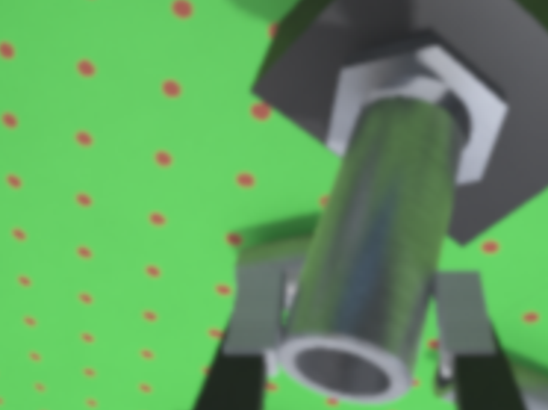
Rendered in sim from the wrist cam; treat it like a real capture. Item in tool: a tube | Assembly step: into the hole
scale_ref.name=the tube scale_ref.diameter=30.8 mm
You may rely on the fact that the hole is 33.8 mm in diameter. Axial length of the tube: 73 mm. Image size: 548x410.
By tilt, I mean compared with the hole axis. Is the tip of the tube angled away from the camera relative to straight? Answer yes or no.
no
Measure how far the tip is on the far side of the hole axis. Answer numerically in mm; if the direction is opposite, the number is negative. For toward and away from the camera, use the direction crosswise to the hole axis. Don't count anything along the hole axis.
-4.6
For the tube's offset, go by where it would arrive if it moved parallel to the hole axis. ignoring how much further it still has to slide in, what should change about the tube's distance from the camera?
make it farther
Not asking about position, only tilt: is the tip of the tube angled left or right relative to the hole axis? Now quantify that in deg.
8° right
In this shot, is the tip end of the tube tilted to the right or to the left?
It's tilted to the right.
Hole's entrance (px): (414, 126)
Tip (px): (408, 137)
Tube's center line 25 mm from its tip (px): (389, 206)
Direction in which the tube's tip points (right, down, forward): [0.23, -0.80, 0.55]
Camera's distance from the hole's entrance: 21.5 cm
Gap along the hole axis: 12.1 mm
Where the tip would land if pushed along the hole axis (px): (410, 113)
